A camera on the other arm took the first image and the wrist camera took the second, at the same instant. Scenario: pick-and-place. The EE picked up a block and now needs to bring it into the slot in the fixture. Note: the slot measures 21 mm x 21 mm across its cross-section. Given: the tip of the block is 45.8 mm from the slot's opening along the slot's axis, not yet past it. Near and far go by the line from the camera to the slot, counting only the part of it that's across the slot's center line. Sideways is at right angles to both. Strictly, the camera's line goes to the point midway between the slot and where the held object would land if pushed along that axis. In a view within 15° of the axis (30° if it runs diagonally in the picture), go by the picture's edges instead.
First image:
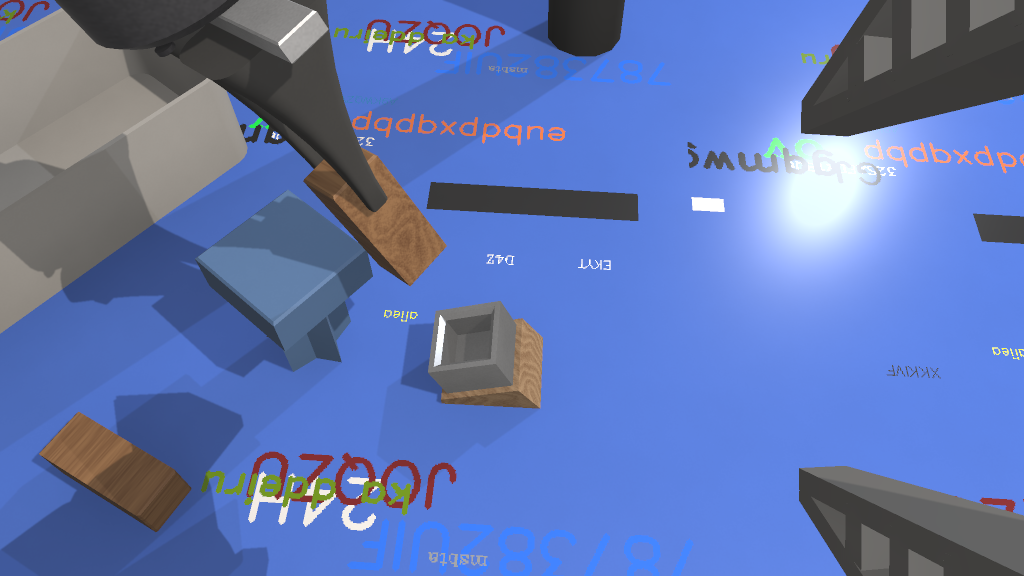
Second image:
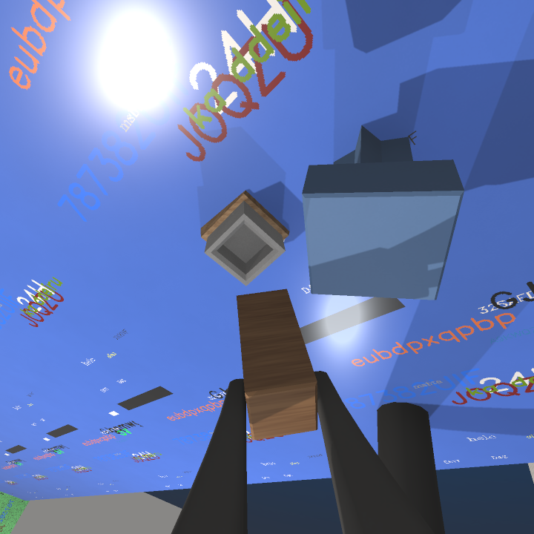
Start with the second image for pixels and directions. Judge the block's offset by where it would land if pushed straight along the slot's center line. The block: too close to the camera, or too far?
Too far
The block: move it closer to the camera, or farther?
Closer
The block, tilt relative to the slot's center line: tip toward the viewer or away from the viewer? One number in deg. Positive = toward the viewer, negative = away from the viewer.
-1
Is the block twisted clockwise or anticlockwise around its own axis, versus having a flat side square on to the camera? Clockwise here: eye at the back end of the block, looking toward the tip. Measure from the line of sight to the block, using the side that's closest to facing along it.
clockwise
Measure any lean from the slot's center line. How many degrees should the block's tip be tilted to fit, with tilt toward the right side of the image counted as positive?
4°
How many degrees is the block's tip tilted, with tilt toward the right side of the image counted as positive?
-4°
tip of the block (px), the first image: (413, 257)
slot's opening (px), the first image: (464, 336)
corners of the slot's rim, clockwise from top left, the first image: (443, 318), (489, 311), (486, 355), (438, 361)
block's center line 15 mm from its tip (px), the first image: (393, 233)
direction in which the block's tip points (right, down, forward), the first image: [0.39, 0.56, 0.73]
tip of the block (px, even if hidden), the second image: (263, 311)
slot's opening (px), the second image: (245, 251)
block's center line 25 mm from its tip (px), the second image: (271, 353)
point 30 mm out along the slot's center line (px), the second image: (245, 282)
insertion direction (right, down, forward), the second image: [-0.05, -0.48, 0.87]
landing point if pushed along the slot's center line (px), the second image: (259, 259)
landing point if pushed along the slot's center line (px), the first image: (462, 319)
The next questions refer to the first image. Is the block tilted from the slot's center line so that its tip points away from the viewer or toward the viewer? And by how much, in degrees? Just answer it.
4° toward
